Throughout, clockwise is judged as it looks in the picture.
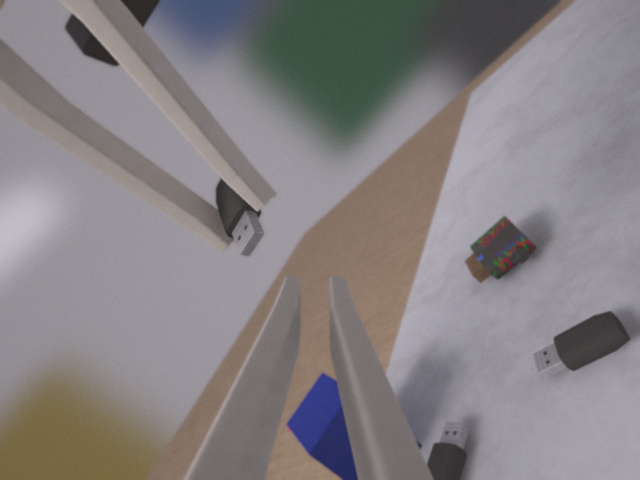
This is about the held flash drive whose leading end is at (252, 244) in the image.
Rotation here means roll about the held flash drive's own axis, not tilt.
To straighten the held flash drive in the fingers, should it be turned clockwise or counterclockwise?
clockwise
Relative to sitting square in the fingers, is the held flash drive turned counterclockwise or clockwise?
counterclockwise
